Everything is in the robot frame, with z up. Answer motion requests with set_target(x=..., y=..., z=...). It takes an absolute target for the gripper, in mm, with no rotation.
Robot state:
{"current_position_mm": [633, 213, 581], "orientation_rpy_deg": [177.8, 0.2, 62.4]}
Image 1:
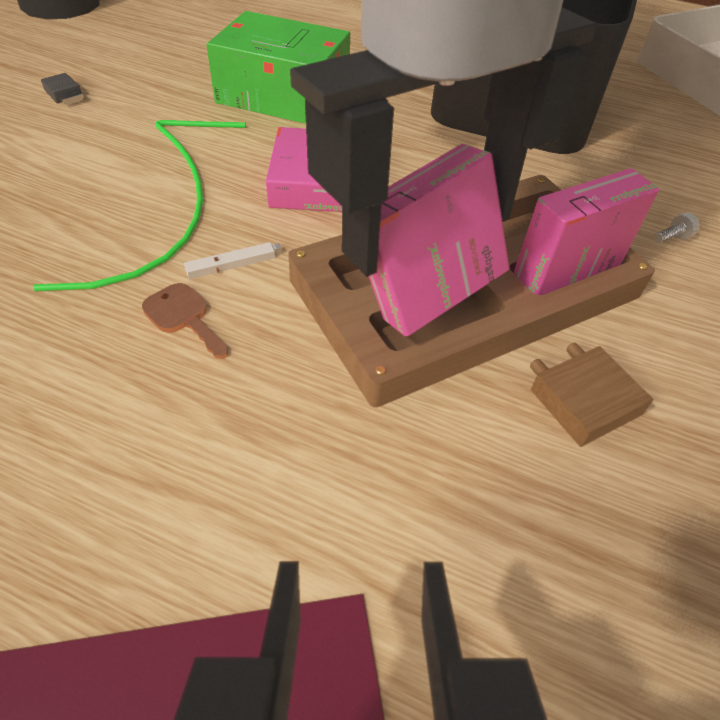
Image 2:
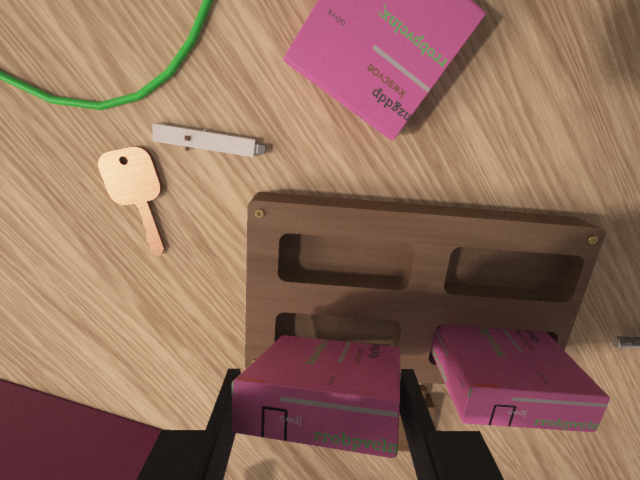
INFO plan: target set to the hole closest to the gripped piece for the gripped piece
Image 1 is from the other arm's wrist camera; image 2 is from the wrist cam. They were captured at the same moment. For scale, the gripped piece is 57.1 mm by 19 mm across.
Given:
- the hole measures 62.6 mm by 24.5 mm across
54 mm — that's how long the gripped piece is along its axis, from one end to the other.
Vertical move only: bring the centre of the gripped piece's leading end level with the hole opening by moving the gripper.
set_target(x=633, y=213, z=567)

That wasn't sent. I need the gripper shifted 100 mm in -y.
set_target(x=633, y=113, z=581)

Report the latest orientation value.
[177.8, 0.2, 62.4]
